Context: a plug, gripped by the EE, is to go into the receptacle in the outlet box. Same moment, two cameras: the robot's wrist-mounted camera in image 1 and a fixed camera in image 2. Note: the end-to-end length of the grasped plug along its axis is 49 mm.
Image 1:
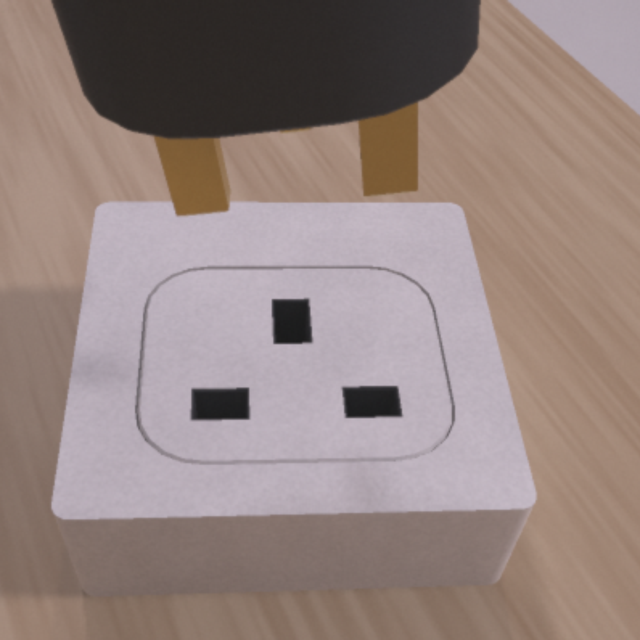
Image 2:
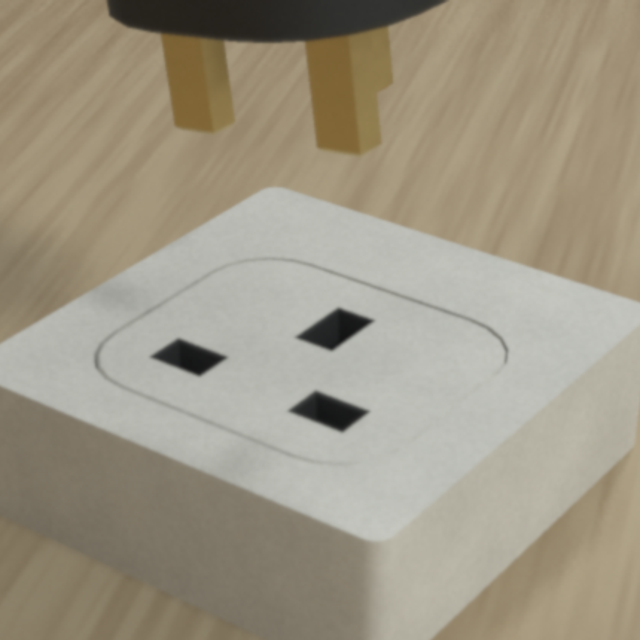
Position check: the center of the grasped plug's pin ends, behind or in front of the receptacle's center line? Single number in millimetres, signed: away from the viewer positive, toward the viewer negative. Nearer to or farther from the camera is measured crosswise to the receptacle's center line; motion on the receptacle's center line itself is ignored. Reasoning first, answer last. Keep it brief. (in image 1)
Image 1: tip at (295, 150), receptacle at (293, 355)
Image 2: tip at (324, 113), receptacle at (301, 352)
Let g be the gap along the axis, d the offset away from image 1's camera, and s the offset to the right in image 1
s ≈ -0.6 mm
In image 1 it looks 25.2 mm out along the axis: 0.7 g + 0.71 d = 25.2
In image 2 it looks 2.7 mm across the axis (right is positive): 0.64 d + 0.77 s = 2.7
Solving: g = 31.0 mm, d = 4.9 mm
Answer: 4.9
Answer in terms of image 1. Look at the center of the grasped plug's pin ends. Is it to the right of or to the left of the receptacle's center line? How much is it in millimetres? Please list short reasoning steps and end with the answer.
Tip at (295, 150), receptacle at (293, 355)
Gap along the axis ≈ 30.9 mm
Pushed straight in, it lands at (290, 331)
Its miss has a component of 4.0 px to the left
Scale that way ≈ 6.53 px/mm
Offset = 4.0 / 6.53 = 0.6 mm
Answer: Left, 0.6 mm
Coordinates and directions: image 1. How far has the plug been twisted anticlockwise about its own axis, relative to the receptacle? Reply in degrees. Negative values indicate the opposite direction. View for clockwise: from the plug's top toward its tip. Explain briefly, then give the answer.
Across its tip, its midline runs from (184, 162) to (409, 137)
Matched to the receptacle, that would run from (184, 165) to (409, 135)
So it's rolled about 2° clockwise
Answer: -2
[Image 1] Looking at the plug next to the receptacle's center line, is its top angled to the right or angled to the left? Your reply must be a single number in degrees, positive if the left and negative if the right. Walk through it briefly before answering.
Tip at (295, 150)
10 mm back along its center line: (285, 71)
If it were straight, that would be at (298, 70)
The difference has a component of 13.1 px to the left
At about 8.72 px/mm, that's 13.1 / 8.72 = 1.5 mm
Its top leans asin(1.5 / 10) = 9° that way, so its tip points to the right
Answer: 9
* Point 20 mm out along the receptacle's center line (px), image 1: (297, 247)
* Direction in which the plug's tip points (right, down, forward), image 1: [0.11, 0.57, 0.81]
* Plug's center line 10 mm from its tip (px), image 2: (315, 31)
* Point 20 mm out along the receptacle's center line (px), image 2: (302, 211)
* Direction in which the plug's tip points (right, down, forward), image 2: [0.11, 0.86, 0.51]
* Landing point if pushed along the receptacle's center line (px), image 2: (322, 335)
